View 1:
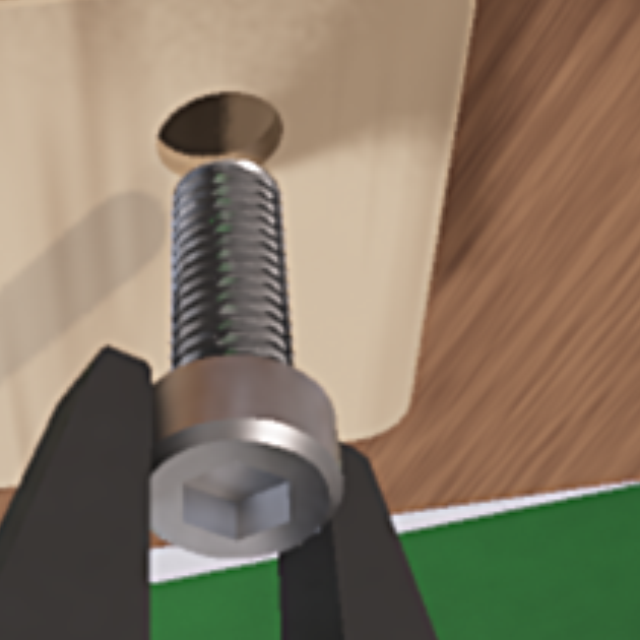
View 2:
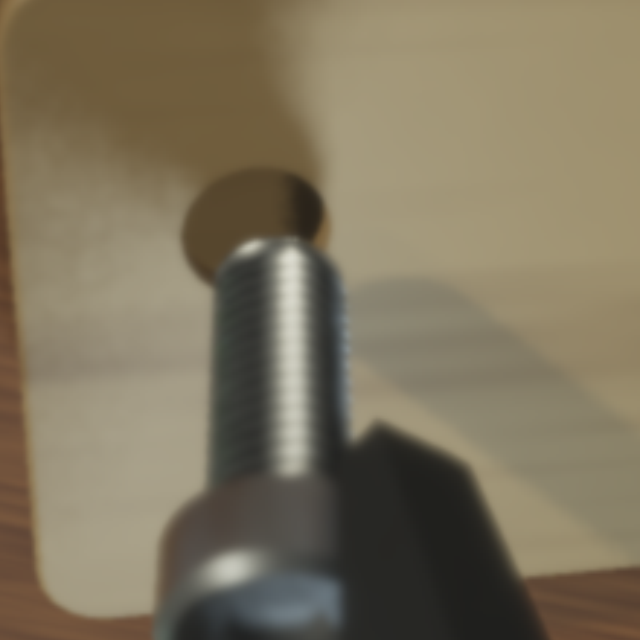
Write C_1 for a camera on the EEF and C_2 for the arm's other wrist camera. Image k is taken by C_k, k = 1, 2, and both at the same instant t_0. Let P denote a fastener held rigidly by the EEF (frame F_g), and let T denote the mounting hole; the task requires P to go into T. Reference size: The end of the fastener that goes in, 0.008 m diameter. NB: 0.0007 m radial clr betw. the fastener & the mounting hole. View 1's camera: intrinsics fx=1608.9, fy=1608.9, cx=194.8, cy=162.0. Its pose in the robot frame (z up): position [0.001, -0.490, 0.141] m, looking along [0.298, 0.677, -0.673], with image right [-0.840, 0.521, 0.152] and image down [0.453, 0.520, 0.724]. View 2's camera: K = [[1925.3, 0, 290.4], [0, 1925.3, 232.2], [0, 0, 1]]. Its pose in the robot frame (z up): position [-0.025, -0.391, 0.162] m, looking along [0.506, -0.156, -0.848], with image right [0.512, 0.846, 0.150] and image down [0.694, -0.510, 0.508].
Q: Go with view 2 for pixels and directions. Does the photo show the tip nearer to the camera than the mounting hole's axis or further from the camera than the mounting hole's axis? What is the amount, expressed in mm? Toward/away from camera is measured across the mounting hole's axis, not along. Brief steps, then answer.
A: View 2: tip at (279, 284), mounting hole at (256, 233)
View 1: tip at (226, 198), mounting hole at (219, 137)
Let g be the gap along the axis, d the offset away from view 2's camera, and s the offset to the right in view 2
s ≈ 0.5 mm
In view 2 it looks 3.3 mm out along the axis: 0.53 g + 0.85 d = 3.3
In view 1 it looks 4.3 mm out along the axis: 0.73 g + 0.04 d + 0.68 s = 4.3
Solving: g = 5.4 mm, d = 0.5 mm
Answer: further, 0.5 mm
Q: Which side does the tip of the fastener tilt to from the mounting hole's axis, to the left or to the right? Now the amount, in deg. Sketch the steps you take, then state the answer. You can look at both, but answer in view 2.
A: Tip at (279, 284)
20 mm back along its center line: (280, 538)
If it were straight, that would be at (336, 494)
The difference has a component of 66.2 px to the left
At about 19.65 px/mm, that's 66.2 / 19.65 = 3.4 mm
Its tail end leans asin(3.4 / 20) = 10° that way, so its tip points to the right
Answer: right, 10°
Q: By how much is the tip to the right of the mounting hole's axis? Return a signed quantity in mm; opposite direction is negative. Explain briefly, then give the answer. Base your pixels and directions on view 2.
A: Tip at (279, 284), mounting hole at (256, 233)
Gap along the axis ≈ 5.4 mm
Pushed straight in, it lands at (266, 238)
Its miss has a component of 8.4 px to the right
Scale that way ≈ 16.23 px/mm
Offset = 8.4 / 16.23 = 0.5 mm
Answer: 0.5
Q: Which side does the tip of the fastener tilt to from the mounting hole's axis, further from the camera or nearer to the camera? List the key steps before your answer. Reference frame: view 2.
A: Tip at (279, 284)
20 mm back along its center line: (280, 538)
If it were straight, that would be at (336, 494)
The difference has a component of 32.7 px further from the camera
At about 15.16 px/mm, that's 32.7 / 15.16 = 2.2 mm
Its tail end leans asin(2.2 / 20) = 6° that way, so its tip points nearer to the camera
Answer: nearer
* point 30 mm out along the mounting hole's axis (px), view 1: (300, 493)
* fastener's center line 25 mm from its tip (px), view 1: (235, 474)
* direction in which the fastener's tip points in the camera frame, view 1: [-0.01, -0.63, 0.78]
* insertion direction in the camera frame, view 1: [-0.15, -0.72, 0.67]
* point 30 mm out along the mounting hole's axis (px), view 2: (340, 549)
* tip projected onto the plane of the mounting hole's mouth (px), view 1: (214, 144)
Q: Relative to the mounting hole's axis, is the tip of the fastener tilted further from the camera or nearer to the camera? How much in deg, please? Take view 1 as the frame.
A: further, 9°
